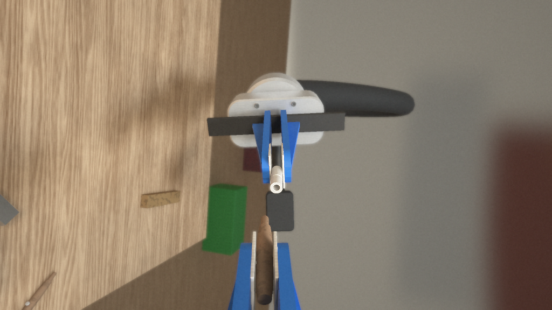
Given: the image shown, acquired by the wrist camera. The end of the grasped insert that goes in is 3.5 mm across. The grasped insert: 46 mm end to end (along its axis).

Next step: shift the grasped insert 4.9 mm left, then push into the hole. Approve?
Not yet. That move goes the wrong way. Tilt the grasped insert's back end 3 degrees left and 3 degrees closer to the camera, pivoting on its tip. Shift the grasped insert 4.9 mm right. Then slide it straight in.
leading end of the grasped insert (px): [264, 216]
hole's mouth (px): [276, 187]
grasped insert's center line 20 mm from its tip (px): [264, 246]
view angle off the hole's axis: 28 degrees
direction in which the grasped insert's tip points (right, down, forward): [-0.03, -0.42, 0.91]
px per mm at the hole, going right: 1.8
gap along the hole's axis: 29.0 mm
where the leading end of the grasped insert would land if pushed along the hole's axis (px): [267, 188]
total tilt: 4 degrees
